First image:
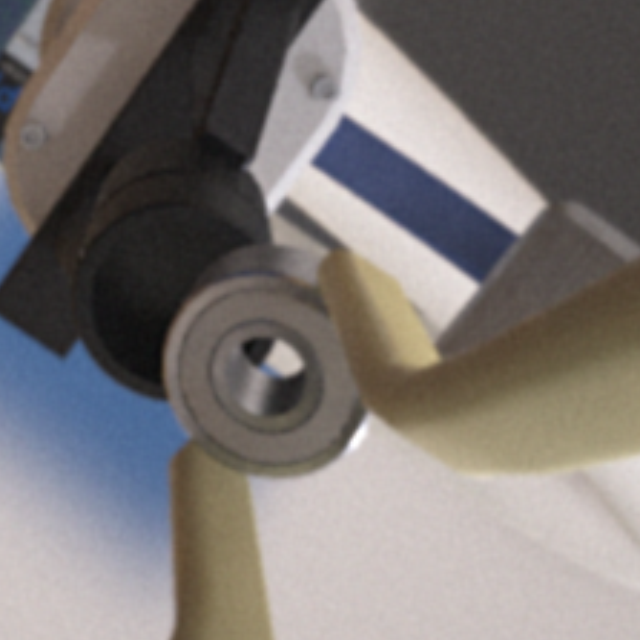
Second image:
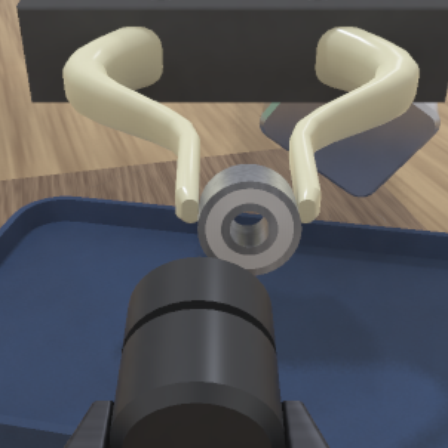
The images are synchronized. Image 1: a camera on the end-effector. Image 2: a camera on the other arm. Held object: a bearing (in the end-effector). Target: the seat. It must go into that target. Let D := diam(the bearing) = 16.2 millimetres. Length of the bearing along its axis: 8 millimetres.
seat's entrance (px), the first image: (176, 306)
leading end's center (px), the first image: (276, 339)
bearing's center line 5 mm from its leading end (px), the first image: (269, 361)
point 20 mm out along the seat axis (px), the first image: (168, 419)
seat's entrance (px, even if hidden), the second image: (200, 311)
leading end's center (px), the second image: (249, 229)
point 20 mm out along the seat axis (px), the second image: (202, 228)
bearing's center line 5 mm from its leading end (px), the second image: (248, 216)
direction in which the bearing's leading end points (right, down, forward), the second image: [0.00, 0.31, -0.95]
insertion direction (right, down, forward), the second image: [0.00, 0.50, -0.87]
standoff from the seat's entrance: 0.0124 m
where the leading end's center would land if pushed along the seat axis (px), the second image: (253, 282)
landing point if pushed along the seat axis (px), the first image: (267, 278)
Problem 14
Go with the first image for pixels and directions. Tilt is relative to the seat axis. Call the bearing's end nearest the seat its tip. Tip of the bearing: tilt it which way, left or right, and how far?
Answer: 9° to the left
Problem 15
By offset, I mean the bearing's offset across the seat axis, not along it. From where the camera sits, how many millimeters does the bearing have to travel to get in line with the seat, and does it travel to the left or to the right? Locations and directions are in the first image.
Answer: 8.9 mm, to the left
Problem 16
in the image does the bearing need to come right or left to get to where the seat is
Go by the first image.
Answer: left
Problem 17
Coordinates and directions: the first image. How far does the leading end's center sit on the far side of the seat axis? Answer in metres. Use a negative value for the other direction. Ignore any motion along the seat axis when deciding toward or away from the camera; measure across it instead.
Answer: -0.0028
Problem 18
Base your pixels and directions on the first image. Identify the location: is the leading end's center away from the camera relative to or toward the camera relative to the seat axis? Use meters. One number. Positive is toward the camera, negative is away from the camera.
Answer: +0.0028
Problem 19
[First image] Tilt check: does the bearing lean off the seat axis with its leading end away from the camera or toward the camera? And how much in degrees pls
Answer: away, 7 deg
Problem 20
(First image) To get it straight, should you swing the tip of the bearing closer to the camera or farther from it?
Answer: closer
